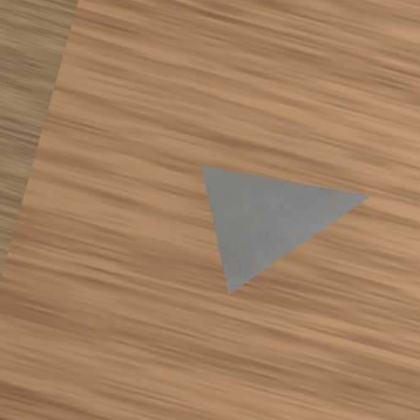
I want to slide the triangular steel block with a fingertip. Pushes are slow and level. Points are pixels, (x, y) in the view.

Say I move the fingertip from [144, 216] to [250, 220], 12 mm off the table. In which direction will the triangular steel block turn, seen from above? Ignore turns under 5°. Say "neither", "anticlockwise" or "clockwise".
neither
